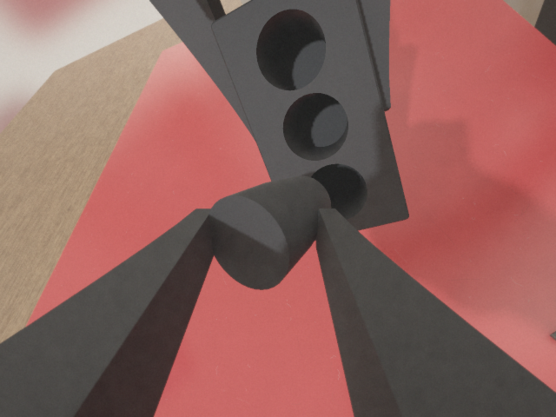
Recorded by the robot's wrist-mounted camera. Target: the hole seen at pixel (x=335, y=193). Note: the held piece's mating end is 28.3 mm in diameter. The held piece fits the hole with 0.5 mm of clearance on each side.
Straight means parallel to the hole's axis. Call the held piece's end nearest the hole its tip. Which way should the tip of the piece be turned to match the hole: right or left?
Left
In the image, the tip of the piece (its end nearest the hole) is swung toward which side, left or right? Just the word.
right
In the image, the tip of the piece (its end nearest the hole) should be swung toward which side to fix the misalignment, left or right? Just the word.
left
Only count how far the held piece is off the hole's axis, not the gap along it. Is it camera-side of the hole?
Yes.
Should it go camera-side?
No.
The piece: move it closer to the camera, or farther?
Farther
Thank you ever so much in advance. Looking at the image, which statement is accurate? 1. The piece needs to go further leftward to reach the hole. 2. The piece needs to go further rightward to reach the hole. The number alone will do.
2
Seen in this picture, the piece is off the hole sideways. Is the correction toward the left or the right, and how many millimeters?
Toward the right, 12.6 mm
